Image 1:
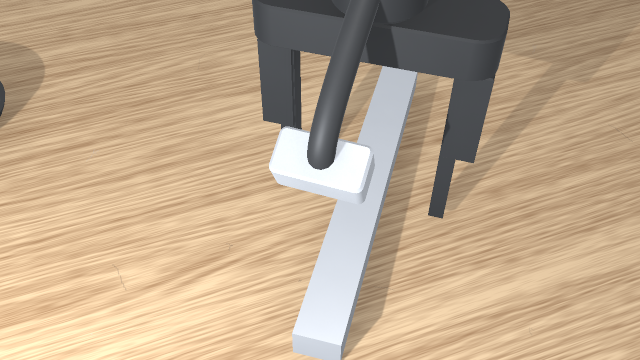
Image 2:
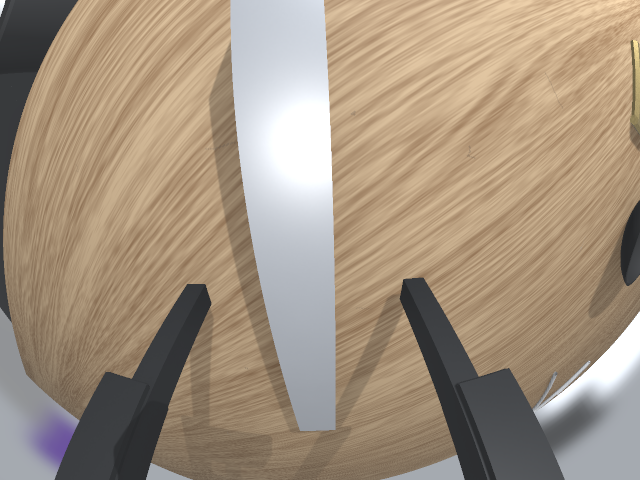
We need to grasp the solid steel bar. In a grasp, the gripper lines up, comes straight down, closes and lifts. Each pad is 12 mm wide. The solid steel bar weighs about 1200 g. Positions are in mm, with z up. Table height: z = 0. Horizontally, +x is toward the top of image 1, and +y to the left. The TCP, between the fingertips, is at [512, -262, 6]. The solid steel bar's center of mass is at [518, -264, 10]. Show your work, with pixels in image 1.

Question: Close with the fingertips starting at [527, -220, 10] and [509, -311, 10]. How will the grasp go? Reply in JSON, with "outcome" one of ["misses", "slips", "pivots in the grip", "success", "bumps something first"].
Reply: Open fingertips: [303, 176] and [434, 196]
Their height above the table: 10 mm
Way in: clear.
The fingers overlap it by 11 mm from their tips.
Width at the pads: 28 mm
Once gripped, the pads press on it head-on.
Weight: about 1200 g
Center of mass: [366, 186], 0 mm horizontally from the middle of where it's gripped
The pads can hold that.
Answer: {"outcome": "success"}
